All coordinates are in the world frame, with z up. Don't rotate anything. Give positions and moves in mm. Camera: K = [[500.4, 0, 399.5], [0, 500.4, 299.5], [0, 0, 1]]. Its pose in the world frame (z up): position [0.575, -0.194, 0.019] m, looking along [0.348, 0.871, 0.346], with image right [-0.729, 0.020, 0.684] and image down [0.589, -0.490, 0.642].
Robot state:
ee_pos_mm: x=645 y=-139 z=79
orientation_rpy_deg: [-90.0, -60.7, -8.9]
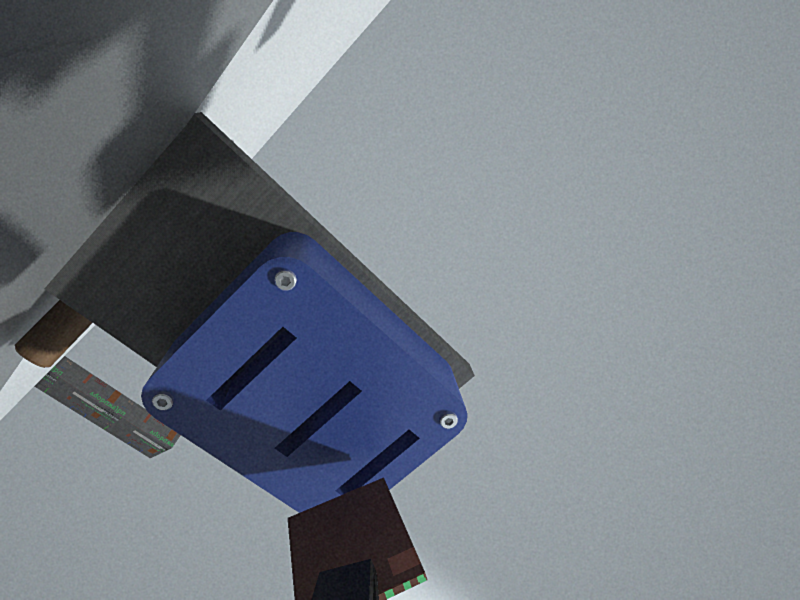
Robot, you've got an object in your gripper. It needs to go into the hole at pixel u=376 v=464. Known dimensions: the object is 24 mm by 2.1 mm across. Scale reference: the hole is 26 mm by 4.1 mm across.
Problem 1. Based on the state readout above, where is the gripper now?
x=645 y=-139 z=79
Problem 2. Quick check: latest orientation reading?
[-90.0, -60.7, -8.9]
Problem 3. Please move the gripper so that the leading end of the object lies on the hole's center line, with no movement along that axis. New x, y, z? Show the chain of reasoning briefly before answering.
Now at x=645 y=-139 z=79
Move by x=-9 y=1 z=5
x: 645 - 9 = 636
y: -139 + 1 = -138
z: 79 + 5 = 84
Answer: x=636 y=-138 z=84
